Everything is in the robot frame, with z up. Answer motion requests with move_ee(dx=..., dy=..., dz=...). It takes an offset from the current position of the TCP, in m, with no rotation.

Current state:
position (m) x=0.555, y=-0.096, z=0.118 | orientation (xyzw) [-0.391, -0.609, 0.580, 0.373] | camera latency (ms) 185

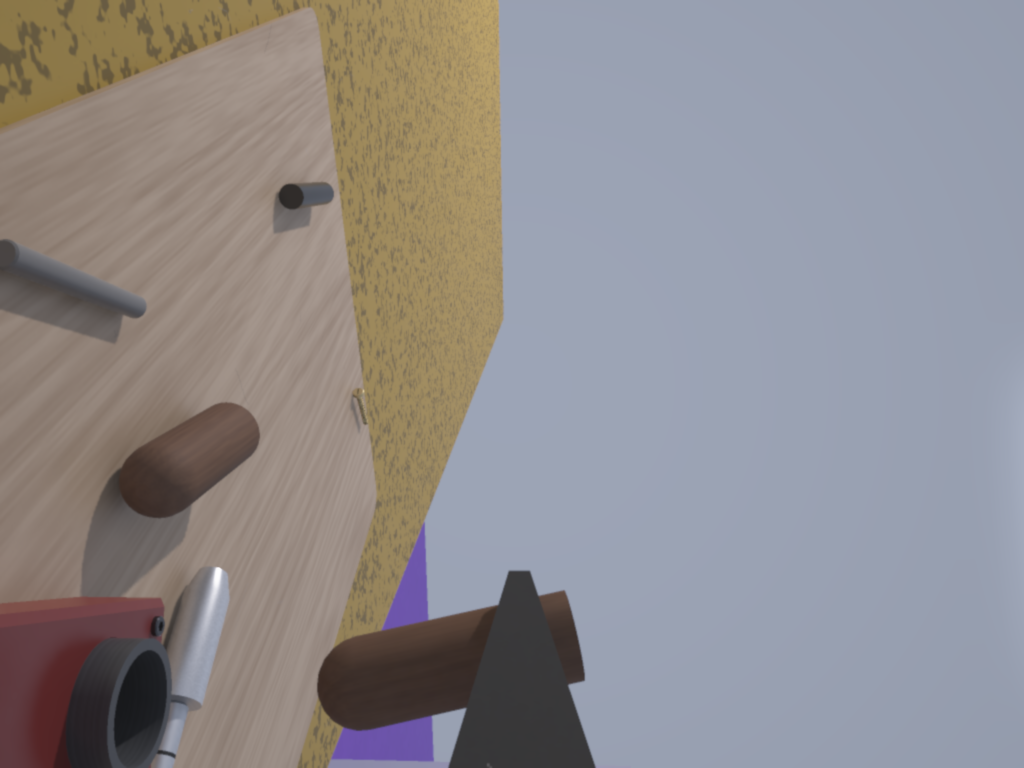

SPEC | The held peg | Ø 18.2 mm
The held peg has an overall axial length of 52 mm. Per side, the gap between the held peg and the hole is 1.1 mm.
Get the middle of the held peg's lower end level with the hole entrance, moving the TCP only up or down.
move_ee(dx=0.000, dy=0.000, dz=-0.029)
